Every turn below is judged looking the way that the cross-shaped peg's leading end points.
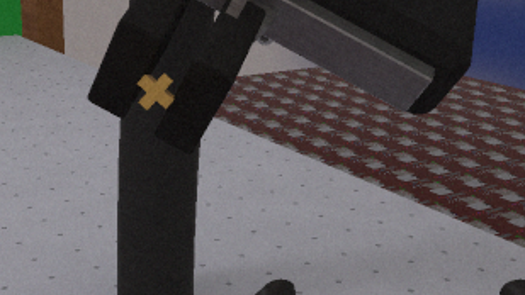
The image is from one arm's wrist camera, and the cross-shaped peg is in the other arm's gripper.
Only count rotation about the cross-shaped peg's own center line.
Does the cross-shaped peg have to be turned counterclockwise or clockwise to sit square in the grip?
Clockwise

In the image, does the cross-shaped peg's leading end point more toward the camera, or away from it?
Toward
